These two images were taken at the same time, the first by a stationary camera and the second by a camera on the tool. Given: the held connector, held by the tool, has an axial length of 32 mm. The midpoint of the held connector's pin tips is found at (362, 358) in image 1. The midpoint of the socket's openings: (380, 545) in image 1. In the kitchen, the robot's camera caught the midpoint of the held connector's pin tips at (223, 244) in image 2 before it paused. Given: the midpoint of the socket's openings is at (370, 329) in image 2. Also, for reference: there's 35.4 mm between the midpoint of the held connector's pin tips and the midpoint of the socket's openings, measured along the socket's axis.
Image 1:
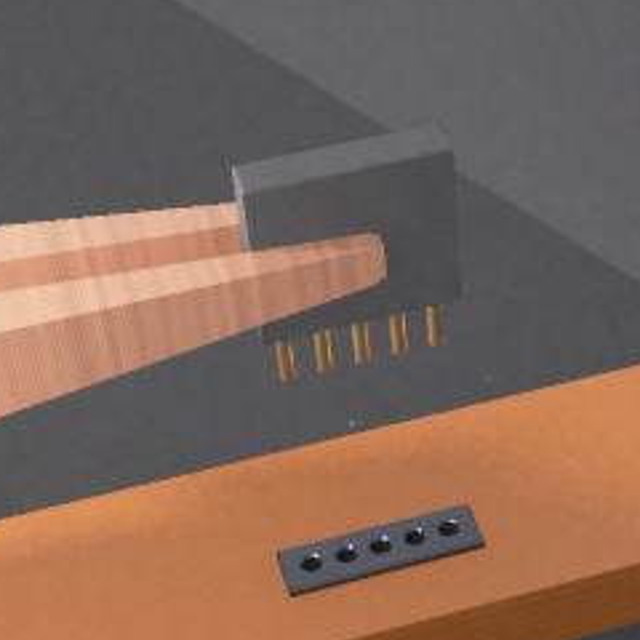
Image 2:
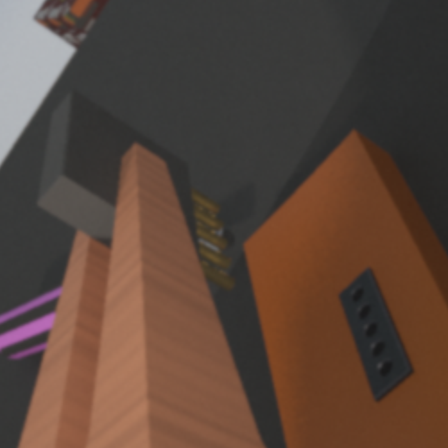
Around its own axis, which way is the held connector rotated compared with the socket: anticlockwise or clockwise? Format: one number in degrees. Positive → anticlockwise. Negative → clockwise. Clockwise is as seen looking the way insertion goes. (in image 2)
0
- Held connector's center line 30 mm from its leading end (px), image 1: (344, 173)
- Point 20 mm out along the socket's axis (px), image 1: (370, 442)
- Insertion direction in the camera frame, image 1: [0.04, 0.78, 0.63]
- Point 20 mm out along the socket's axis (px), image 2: (291, 285)
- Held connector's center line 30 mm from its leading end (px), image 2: (69, 150)
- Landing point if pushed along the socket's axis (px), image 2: (371, 328)
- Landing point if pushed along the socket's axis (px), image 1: (380, 546)
